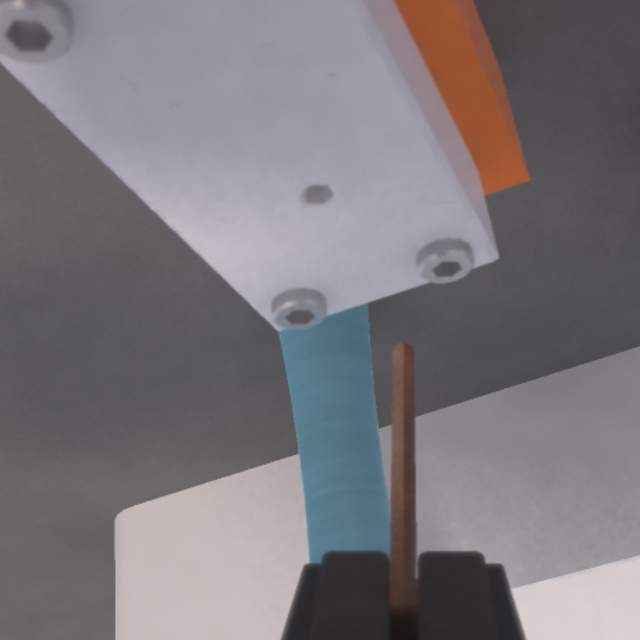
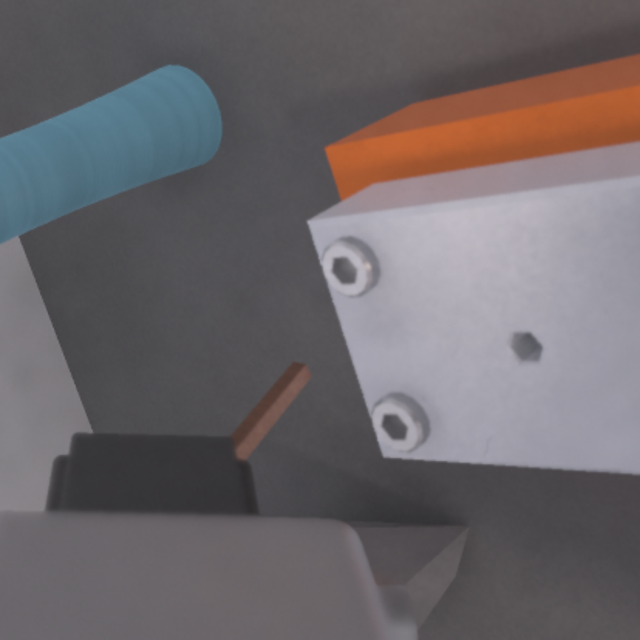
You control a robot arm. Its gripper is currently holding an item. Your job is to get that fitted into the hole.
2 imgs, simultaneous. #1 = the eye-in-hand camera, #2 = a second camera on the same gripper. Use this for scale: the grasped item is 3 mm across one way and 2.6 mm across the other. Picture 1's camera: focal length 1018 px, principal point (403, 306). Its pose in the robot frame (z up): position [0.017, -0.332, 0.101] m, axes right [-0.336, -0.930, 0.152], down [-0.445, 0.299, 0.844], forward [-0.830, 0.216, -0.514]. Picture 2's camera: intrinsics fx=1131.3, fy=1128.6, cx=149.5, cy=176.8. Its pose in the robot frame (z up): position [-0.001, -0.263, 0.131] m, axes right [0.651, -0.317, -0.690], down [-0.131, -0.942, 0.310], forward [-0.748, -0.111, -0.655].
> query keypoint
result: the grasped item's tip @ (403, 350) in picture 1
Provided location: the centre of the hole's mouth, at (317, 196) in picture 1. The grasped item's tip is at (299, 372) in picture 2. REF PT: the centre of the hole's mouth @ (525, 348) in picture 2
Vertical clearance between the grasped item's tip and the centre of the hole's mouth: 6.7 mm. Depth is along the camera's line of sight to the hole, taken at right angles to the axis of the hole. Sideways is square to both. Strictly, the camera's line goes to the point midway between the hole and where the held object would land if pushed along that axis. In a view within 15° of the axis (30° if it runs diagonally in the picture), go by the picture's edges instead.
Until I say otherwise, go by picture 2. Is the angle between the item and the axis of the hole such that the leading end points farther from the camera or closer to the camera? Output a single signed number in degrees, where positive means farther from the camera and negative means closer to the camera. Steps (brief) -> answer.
If it were straight, the item would be seen about 47° from end-on
It's seen about 29° from end-on
Its tail end leans 47 - 29 = 18° closer to the camera, so its leading end points farther from the camera
So: 18

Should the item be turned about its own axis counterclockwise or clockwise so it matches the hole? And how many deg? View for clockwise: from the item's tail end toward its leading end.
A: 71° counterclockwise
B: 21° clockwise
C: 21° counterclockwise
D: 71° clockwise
C

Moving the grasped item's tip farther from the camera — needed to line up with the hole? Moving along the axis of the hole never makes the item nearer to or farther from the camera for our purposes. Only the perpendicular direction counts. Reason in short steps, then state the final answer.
Picture 2: leading end at (299, 372), hole at (525, 348)
Picture 1: leading end at (403, 350), hole at (317, 196)
Let g be the gap along the axis, d the offset away from picture 2's camera, and s the offset downward in picture 2
s ≈ -12.2 mm
In picture 2 it looks 20.3 mm out along the axis: 0.62 g + 0.78 d + 0.06 s = 20.3
In picture 1 it looks 7.8 mm across the axis (right is positive): 0.74 d + 0.67 s = 7.8
Solving: g = 6.8 mm, d = 21.6 mm
So: No
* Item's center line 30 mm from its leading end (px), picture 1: (403, 553)
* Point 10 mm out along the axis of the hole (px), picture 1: (328, 275)
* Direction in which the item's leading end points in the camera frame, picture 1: [0.00, -0.64, 0.77]
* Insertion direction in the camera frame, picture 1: [-0.15, -0.84, 0.51]
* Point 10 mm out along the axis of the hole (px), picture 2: (475, 391)
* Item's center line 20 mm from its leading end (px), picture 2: (237, 448)
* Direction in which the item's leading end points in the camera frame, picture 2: [0.42, -0.22, 0.88]
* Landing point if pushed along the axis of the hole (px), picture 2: (333, 348)
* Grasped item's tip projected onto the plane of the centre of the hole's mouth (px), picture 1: (395, 303)

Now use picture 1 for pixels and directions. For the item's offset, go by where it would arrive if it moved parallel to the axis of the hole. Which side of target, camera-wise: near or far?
Far.

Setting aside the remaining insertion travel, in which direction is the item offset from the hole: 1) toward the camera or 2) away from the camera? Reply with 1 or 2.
2

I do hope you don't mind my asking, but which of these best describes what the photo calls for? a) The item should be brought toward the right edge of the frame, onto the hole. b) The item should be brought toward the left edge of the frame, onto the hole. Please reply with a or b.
b
